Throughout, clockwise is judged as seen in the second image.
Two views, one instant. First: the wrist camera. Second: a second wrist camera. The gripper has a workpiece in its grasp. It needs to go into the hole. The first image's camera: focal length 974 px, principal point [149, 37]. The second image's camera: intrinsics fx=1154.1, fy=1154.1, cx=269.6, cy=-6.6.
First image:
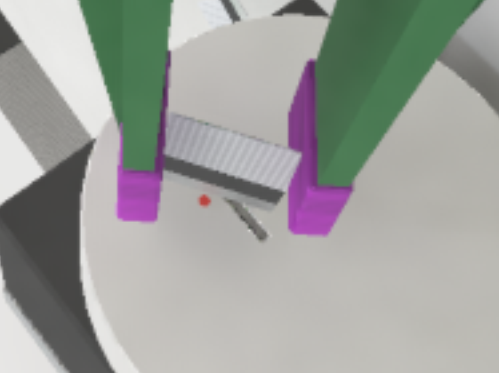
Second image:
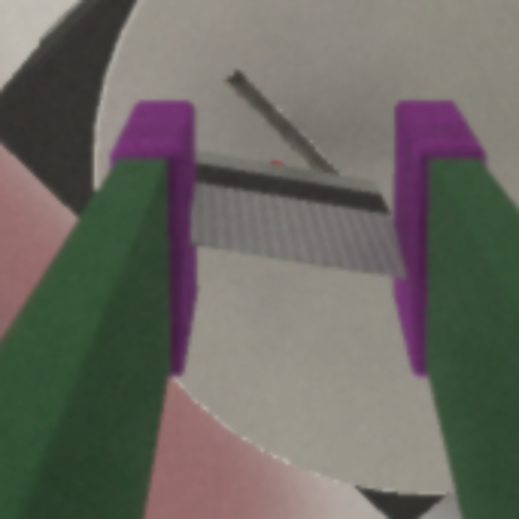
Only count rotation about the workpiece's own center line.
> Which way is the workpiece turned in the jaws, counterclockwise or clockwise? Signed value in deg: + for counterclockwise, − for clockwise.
-11.8
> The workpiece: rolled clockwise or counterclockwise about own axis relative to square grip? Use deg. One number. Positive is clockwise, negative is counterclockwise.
11.8
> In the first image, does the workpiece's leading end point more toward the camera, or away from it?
Away
